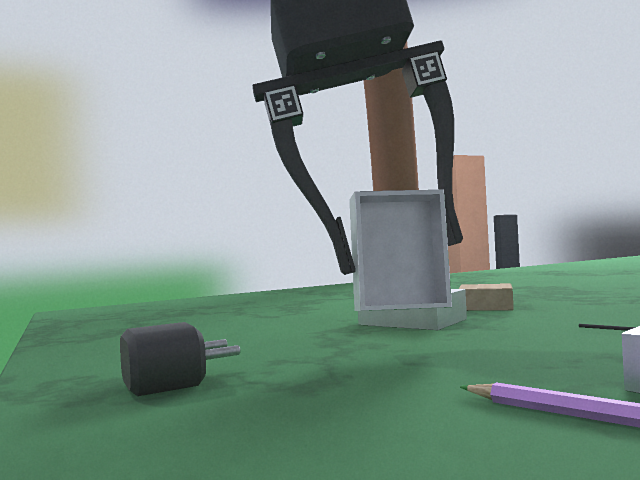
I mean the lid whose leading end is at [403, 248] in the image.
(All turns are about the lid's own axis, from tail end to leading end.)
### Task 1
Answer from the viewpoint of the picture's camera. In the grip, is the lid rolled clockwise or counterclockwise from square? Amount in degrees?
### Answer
13° clockwise

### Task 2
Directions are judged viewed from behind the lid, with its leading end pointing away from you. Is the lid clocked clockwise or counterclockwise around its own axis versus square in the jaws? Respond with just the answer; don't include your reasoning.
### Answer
counterclockwise

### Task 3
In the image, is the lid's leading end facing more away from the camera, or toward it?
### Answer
toward

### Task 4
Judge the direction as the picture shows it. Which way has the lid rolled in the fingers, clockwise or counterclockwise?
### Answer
clockwise
